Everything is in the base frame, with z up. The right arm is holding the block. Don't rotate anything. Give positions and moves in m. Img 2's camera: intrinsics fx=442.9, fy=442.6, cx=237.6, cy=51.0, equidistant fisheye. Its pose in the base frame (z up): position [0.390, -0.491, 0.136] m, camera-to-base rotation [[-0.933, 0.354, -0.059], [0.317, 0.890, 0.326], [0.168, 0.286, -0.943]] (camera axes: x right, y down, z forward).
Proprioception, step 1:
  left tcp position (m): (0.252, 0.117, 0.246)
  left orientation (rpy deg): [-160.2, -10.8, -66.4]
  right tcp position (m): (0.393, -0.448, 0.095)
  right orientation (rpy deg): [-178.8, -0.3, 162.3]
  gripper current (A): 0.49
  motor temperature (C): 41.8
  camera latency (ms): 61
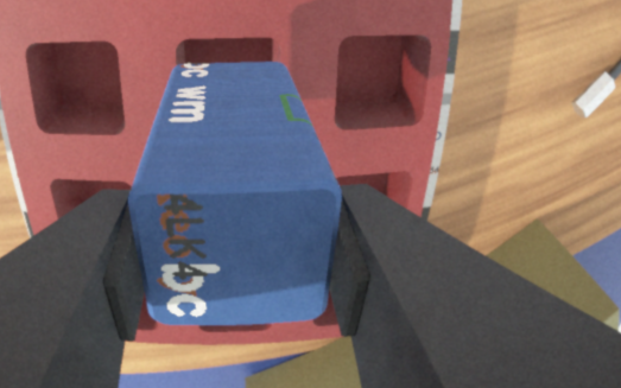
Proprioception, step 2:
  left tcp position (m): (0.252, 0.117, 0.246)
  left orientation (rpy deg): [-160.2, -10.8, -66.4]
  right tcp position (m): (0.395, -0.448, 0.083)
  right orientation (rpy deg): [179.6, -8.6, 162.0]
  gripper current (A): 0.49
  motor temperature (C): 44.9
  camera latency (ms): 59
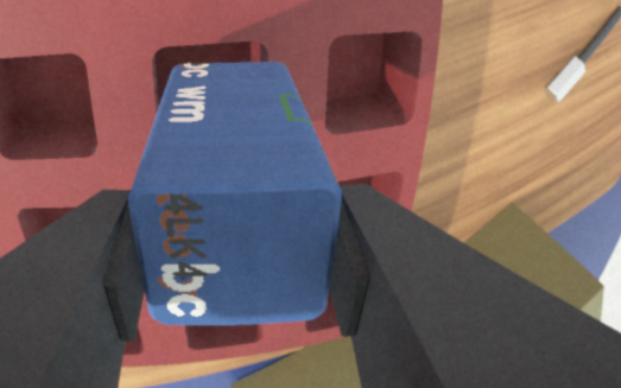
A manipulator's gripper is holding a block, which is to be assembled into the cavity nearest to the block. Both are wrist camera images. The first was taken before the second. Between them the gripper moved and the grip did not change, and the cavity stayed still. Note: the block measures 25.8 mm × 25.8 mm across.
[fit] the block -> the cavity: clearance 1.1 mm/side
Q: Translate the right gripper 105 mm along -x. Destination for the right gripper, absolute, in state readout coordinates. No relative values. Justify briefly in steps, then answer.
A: Now at (0.395, -0.448, 0.083)
Move by (-0.105, 0.000, 0.000)
x: 0.395 - 0.105 = 0.290
y: -0.448 + 0.000 = -0.448
z: 0.083 + 0.000 = 0.083
Answer: (0.290, -0.448, 0.083)
